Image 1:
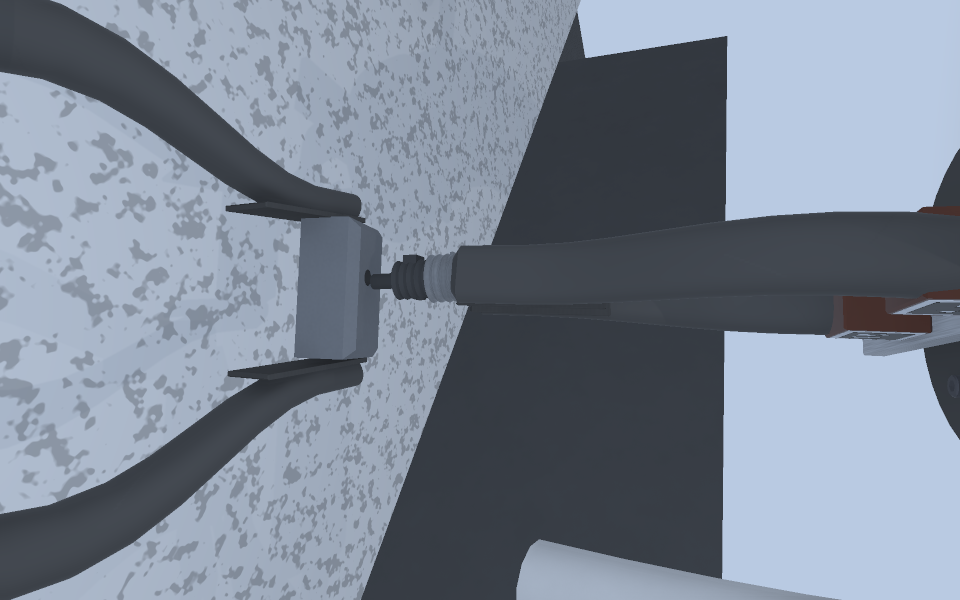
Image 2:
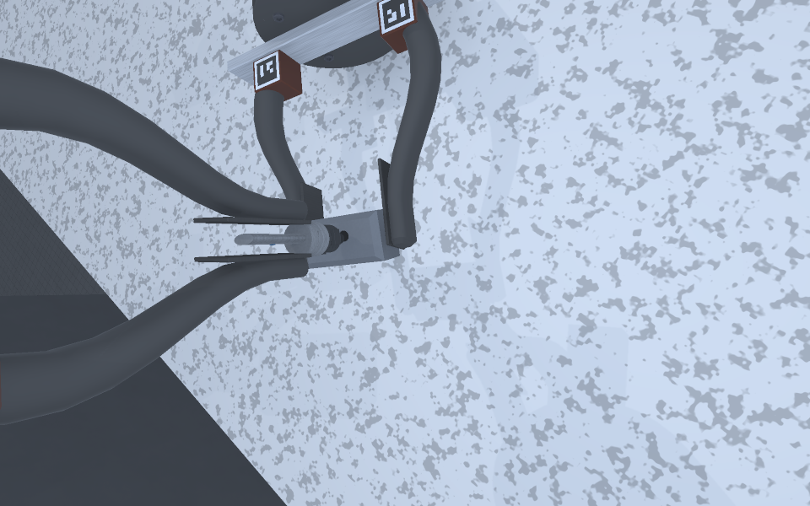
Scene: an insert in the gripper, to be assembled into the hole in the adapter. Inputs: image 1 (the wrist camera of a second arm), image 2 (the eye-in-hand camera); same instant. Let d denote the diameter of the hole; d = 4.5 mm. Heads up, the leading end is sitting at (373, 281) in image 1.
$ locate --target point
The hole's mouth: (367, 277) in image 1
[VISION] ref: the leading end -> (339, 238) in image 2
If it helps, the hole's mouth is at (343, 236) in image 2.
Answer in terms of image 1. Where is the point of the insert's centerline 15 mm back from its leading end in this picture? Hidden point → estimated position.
(424, 279)
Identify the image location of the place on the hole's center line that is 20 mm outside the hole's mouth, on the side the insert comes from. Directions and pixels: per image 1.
(438, 278)
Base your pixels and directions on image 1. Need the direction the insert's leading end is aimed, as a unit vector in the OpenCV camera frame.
[-0.95, 0.04, 0.30]
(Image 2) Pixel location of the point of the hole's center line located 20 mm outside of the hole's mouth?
(313, 242)
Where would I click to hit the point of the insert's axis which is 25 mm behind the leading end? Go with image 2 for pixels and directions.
(301, 238)
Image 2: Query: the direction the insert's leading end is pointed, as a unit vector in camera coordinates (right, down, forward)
[0.41, -0.02, 0.91]
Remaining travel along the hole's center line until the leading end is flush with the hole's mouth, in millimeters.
1 mm
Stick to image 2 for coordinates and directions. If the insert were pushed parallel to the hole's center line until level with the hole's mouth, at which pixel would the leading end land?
(341, 238)
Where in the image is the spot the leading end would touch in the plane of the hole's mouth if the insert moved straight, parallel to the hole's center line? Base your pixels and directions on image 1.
(368, 281)
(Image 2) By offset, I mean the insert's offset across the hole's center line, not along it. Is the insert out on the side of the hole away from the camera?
Yes
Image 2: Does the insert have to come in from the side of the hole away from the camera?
Yes
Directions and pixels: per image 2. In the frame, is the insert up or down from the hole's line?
It's down from the line in the frame.
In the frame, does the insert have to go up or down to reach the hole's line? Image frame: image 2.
It has to go up in the frame.
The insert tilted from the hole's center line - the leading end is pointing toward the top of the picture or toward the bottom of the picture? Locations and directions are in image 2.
down
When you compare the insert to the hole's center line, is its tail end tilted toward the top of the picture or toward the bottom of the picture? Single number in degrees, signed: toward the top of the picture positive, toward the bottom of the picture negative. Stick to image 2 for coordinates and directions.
5.7
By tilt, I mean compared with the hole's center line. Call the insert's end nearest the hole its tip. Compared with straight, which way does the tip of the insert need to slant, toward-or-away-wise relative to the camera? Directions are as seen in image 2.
Toward the camera
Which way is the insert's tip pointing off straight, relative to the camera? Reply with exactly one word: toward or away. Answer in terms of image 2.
away
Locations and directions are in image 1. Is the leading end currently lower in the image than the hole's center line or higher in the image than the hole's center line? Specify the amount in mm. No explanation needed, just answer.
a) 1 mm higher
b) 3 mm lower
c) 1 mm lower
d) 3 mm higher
c
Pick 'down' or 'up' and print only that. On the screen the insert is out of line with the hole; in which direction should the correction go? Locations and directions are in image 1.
up
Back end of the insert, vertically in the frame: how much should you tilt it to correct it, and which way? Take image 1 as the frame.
3.3°, down
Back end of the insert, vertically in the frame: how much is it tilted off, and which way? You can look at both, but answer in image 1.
3.3°, up
